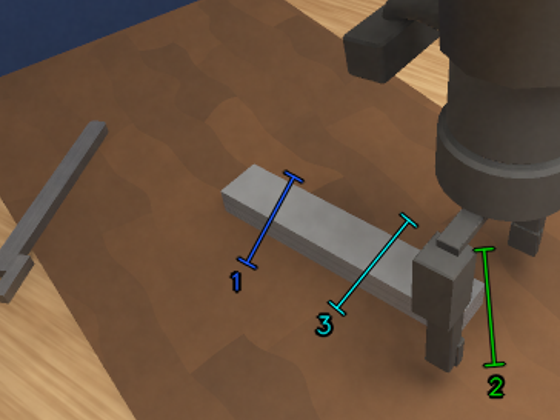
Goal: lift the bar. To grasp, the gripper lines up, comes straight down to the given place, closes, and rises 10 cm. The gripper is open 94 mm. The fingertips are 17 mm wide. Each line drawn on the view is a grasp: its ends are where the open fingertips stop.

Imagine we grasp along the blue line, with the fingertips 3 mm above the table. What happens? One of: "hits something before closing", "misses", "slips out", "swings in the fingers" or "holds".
swings in the fingers
